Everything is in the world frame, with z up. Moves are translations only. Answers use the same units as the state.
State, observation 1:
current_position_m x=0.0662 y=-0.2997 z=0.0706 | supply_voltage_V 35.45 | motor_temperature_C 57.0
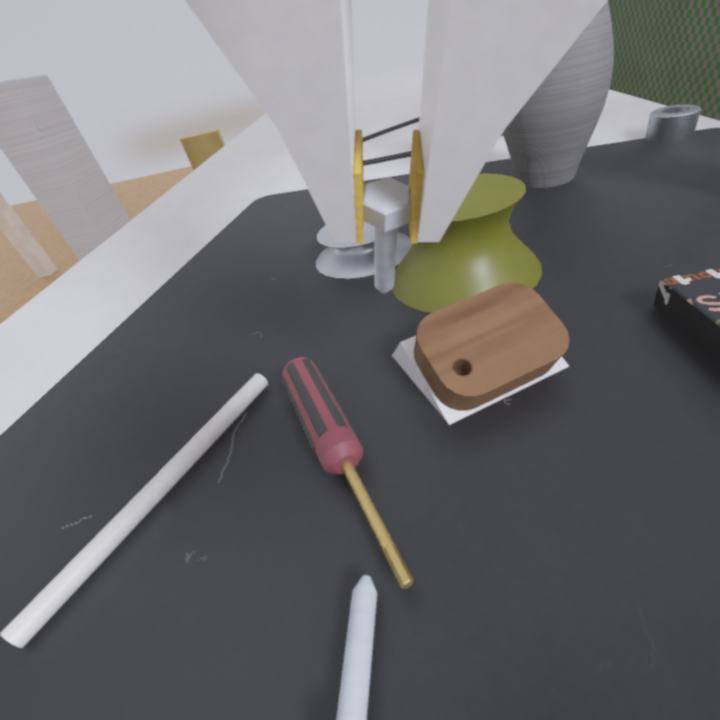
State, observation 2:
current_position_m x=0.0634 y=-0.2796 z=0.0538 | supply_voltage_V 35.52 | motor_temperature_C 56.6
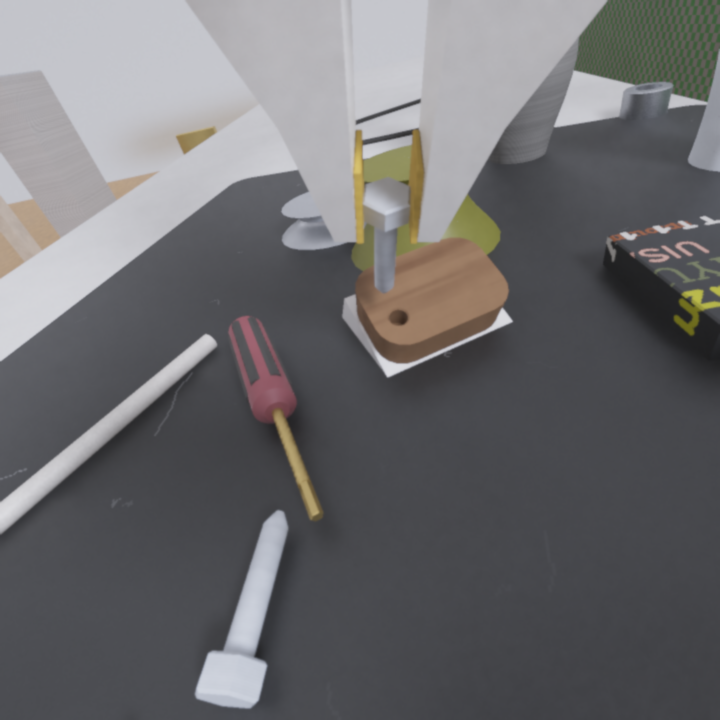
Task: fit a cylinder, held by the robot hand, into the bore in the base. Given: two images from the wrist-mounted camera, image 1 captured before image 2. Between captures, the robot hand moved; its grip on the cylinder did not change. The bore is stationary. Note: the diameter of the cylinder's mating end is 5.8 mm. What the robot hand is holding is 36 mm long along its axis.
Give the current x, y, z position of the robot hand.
x=0.0634 y=-0.2796 z=0.0538
